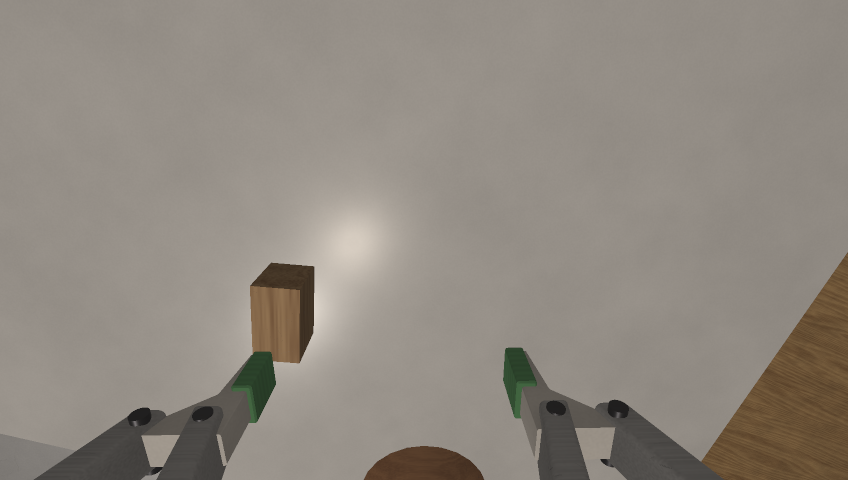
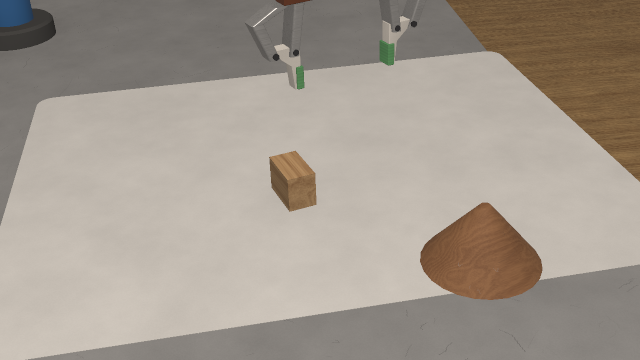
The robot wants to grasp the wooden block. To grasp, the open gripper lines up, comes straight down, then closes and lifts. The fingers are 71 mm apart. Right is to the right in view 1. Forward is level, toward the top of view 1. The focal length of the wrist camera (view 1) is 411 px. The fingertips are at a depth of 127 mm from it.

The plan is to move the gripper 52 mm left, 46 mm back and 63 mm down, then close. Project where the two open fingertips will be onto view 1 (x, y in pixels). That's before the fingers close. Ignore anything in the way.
(222, 368) and (367, 366)

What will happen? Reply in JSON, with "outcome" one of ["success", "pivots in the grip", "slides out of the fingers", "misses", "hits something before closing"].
{"outcome": "misses"}

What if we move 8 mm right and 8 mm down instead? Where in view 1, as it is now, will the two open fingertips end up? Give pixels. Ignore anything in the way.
(306, 352) and (522, 349)
